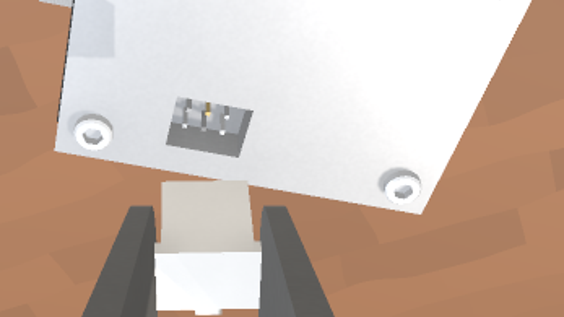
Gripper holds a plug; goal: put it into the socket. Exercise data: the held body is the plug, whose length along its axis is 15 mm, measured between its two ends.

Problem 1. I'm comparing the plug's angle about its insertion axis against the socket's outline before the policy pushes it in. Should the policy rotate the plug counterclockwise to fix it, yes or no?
No.
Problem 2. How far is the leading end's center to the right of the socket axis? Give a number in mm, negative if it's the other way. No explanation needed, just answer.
-0.6
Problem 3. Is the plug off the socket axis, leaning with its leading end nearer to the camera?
no
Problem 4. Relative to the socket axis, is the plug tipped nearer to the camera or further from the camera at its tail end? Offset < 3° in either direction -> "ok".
nearer
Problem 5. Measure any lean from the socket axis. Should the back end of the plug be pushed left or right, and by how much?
Left, 2°
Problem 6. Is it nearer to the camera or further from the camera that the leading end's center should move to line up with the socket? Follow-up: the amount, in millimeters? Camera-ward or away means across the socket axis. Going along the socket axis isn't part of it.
5.8 mm further
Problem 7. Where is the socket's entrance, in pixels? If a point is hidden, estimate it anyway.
(208, 128)
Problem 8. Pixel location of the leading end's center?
(204, 206)
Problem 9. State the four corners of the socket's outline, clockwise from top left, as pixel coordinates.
(177, 96), (253, 110), (238, 157), (165, 144)
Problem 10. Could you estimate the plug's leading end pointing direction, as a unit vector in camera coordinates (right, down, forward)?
[-0.03, -0.66, 0.75]
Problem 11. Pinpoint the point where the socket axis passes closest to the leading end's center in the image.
(208, 238)
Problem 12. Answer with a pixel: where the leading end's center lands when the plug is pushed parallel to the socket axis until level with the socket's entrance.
(205, 96)
